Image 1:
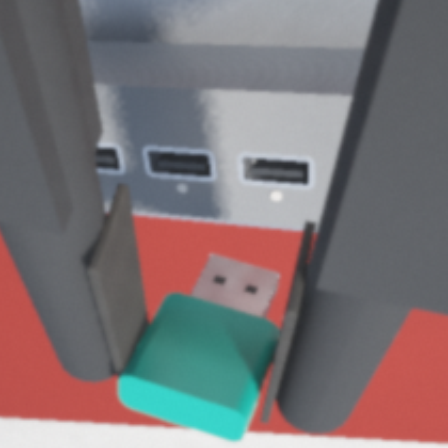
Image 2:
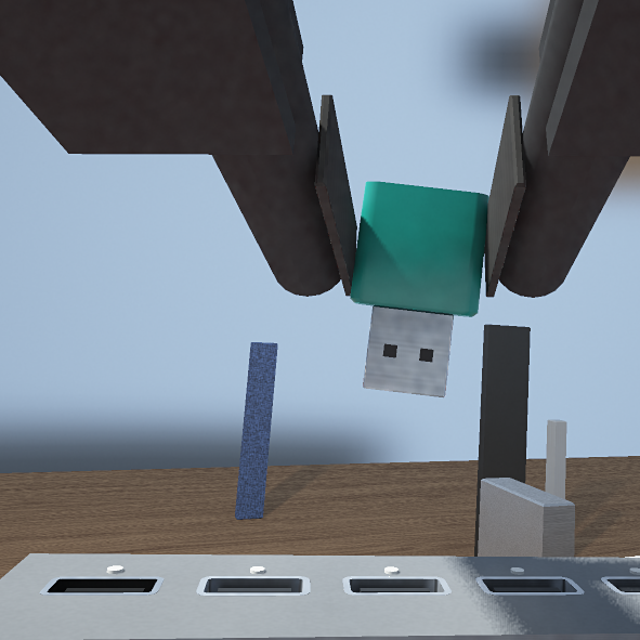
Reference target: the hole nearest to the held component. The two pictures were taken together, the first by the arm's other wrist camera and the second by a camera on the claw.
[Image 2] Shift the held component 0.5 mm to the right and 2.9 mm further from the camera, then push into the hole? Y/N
No. That move goes the wrong way. Swing the held component's rear end 3° to the left, pivoting on its tip. Turn it 10° anticlockwise, as seen from its rear end. Move the held component 0.5 mm to the right and 2.9 mm nearer to the camera. Then slide it straight in.
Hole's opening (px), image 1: (275, 171)
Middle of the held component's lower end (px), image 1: (244, 272)
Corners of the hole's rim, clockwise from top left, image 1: (242, 156), (309, 161), (309, 185), (243, 180)
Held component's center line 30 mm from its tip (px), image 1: (180, 409)
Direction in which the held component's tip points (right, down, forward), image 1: [0.33, -0.69, 0.64]
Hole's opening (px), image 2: (396, 585)
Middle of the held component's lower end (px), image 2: (403, 391)
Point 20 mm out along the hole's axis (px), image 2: (405, 435)
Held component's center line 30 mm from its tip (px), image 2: (427, 192)
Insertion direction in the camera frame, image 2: [-0.06, 0.99, -0.15]
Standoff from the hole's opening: 25.7 mm
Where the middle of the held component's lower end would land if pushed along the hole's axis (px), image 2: (392, 578)
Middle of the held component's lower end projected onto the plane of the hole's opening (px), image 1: (276, 184)
